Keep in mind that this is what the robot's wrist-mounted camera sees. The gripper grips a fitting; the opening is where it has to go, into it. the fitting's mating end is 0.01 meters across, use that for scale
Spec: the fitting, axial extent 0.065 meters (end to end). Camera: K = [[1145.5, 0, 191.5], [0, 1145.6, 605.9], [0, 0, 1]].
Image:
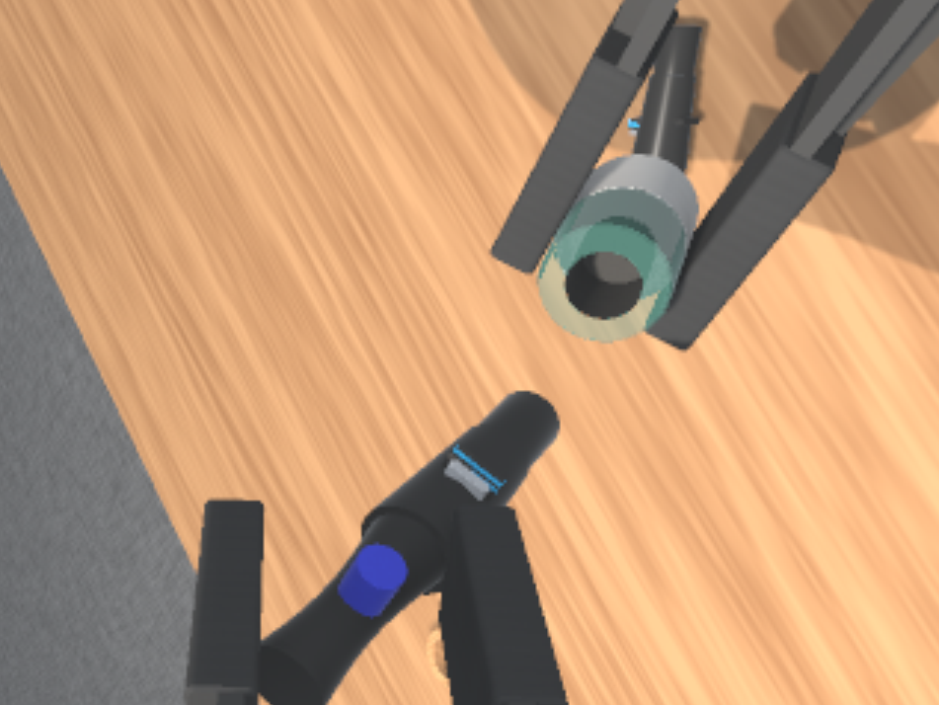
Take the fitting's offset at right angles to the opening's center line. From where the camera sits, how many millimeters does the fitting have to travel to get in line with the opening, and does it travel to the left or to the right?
2.2 mm, to the right
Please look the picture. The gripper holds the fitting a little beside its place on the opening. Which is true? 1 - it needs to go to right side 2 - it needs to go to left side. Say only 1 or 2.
1
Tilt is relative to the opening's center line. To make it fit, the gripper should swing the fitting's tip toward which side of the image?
Left
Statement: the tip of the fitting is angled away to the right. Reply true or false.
true
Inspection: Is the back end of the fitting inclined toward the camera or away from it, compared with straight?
The back end is inclined 2° away from the camera.
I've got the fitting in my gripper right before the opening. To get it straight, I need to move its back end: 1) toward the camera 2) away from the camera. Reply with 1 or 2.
1
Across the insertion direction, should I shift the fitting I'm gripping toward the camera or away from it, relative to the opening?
I should shift it toward the camera.
